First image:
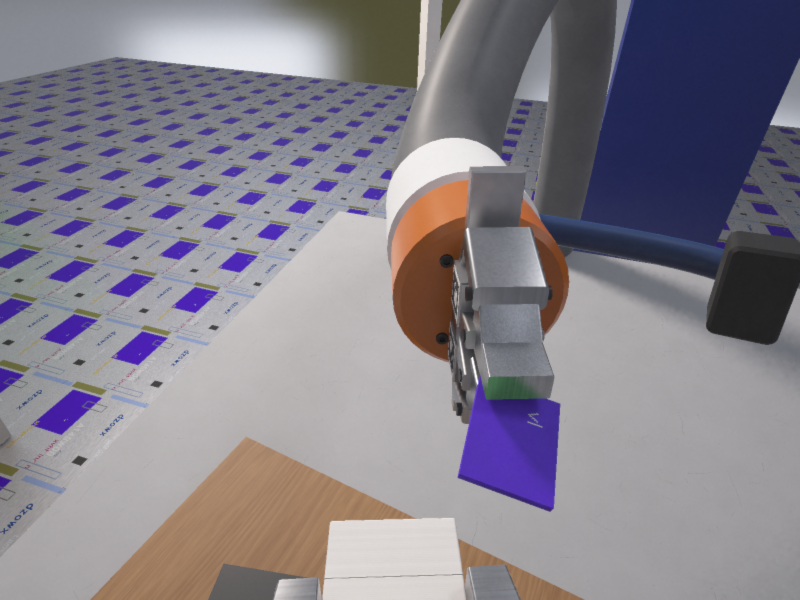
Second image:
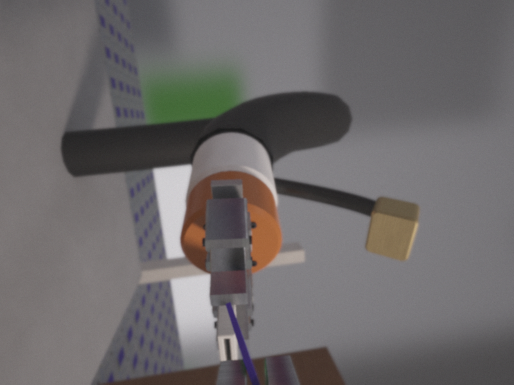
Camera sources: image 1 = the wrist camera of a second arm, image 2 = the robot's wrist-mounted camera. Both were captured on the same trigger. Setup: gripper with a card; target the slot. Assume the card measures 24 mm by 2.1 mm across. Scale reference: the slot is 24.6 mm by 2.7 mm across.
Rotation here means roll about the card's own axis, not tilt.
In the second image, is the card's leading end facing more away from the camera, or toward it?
Away
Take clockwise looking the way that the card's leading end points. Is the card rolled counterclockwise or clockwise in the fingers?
Counterclockwise
